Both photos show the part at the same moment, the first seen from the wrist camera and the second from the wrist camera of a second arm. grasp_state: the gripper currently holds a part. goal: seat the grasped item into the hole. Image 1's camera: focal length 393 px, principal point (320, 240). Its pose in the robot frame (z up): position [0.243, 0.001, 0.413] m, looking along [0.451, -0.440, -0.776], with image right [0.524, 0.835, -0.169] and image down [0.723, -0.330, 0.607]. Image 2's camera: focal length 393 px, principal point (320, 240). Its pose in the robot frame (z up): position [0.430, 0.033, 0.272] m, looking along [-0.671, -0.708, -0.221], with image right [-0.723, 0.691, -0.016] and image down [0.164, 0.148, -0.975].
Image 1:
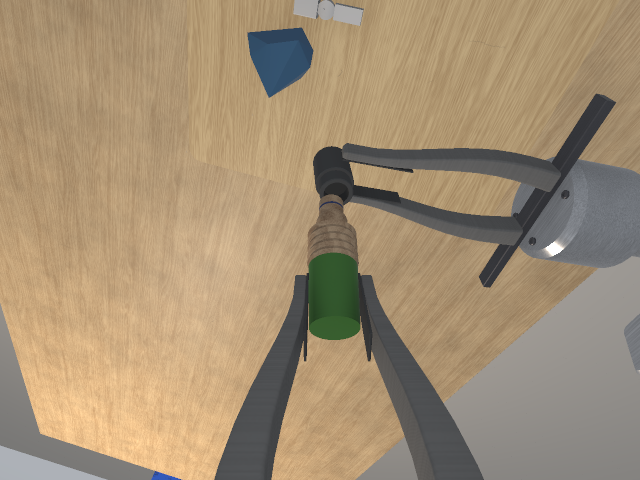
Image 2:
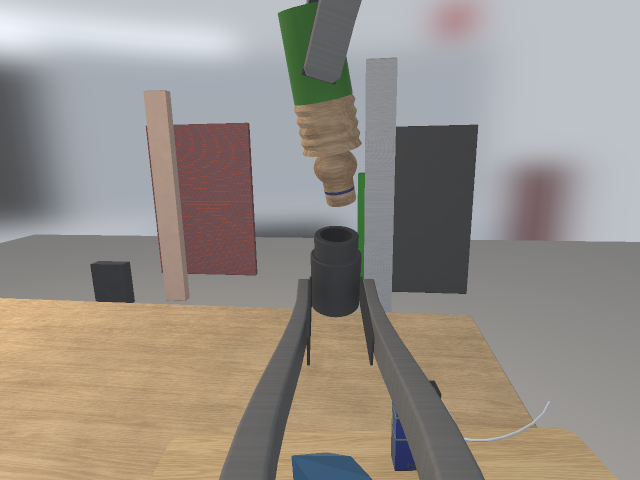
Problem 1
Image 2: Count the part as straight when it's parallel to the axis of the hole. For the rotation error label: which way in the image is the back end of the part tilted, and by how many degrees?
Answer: Left, 11°
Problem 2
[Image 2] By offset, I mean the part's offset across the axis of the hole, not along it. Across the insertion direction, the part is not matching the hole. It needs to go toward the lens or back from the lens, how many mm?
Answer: Toward the lens, 4.5 mm.
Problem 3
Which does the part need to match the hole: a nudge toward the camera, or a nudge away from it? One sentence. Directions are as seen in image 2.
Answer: It needs a nudge toward the camera.
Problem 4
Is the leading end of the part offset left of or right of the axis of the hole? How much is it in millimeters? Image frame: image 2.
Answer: Right, 1.7 mm
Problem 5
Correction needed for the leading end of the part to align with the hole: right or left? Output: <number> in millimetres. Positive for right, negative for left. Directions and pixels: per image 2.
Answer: -1.7
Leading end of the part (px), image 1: (331, 202)
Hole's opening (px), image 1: (336, 193)
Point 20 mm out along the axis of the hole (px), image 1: (340, 216)
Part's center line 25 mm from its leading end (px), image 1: (332, 242)
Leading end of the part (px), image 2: (341, 201)
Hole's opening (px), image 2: (336, 234)
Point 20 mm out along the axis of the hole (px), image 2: (337, 186)
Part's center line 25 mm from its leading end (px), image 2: (330, 137)
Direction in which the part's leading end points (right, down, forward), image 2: [0.19, 0.89, 0.41]
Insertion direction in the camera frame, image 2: [0.00, 0.90, 0.44]
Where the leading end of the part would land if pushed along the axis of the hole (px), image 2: (340, 229)
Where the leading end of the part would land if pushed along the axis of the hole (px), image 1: (328, 189)
